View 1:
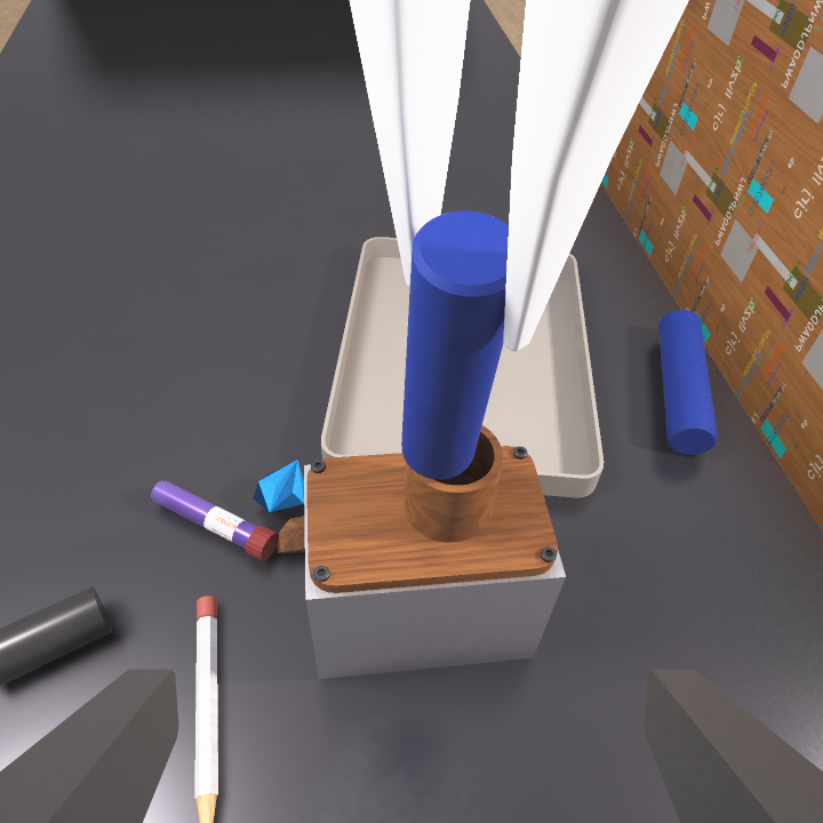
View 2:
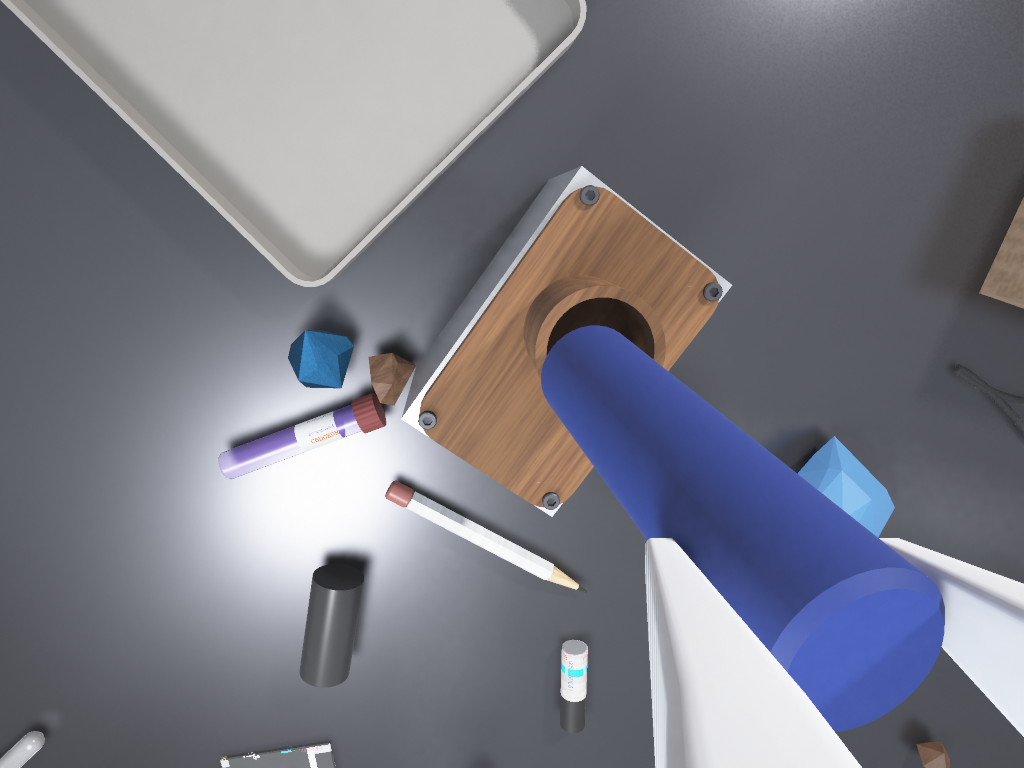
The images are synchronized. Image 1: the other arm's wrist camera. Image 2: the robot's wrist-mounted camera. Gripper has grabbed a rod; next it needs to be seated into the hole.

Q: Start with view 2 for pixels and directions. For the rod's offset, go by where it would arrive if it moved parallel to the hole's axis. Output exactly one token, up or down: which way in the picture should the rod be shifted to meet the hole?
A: up

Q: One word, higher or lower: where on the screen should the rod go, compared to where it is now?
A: higher

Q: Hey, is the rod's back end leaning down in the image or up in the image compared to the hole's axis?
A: down

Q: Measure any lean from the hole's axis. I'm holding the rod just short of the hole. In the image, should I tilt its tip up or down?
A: Down

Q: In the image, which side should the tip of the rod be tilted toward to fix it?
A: Right

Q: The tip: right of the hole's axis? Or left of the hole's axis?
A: left

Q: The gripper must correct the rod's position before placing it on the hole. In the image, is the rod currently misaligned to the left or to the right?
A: To the left
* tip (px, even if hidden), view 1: (437, 448)
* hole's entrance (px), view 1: (454, 452)
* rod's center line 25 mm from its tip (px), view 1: (442, 418)
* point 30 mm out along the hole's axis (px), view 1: (460, 403)
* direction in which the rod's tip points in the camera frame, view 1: [-0.04, 0.49, 0.87]
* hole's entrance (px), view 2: (600, 352)
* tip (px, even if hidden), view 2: (587, 371)
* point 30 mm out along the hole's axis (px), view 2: (624, 374)
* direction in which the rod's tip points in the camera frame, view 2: [-0.24, -0.37, 0.90]
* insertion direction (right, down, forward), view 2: [-0.08, -0.24, 0.97]
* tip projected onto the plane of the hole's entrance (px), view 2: (585, 369)
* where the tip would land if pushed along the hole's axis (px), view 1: (437, 452)
